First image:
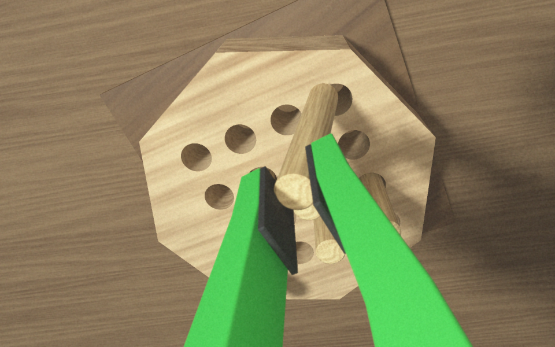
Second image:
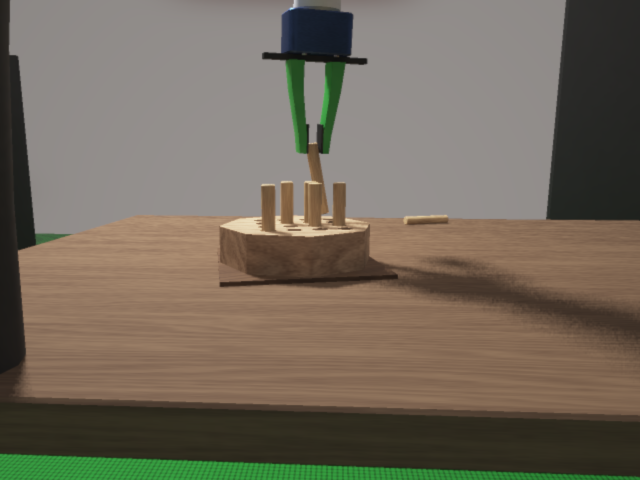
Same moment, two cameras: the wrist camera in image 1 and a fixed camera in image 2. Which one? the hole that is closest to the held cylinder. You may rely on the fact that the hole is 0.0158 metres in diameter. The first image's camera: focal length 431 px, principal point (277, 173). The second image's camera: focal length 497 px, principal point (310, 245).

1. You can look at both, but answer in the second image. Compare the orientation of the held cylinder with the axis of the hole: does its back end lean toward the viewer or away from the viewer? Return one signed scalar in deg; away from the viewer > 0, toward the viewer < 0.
-3
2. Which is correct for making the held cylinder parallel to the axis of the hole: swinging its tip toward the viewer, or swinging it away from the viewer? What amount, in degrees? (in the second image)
3° toward
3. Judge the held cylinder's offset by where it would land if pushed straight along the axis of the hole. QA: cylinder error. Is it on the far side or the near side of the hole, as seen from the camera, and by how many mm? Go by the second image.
Far side, 4 mm
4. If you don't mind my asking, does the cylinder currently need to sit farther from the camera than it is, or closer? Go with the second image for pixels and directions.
closer
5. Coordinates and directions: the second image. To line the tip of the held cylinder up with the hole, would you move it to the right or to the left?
Right
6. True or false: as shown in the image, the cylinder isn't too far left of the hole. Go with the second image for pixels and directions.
False
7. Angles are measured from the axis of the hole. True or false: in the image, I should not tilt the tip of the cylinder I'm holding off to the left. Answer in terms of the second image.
False
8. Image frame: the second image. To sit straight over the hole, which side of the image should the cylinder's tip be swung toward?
Left
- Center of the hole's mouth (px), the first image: (335, 99)
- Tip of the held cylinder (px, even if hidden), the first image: (323, 96)
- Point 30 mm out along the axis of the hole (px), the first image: (341, 122)
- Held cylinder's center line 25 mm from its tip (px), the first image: (316, 119)
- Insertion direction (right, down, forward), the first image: [0.04, -0.45, 0.89]
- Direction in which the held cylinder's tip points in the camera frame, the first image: [0.20, -0.52, 0.83]
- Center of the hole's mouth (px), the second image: (327, 219)
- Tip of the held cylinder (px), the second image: (323, 213)
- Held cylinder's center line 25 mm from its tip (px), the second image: (319, 191)
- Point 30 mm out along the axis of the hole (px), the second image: (328, 192)
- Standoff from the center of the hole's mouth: 6 mm
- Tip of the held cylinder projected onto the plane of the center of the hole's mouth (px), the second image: (323, 218)
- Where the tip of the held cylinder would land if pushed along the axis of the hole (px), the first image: (322, 93)
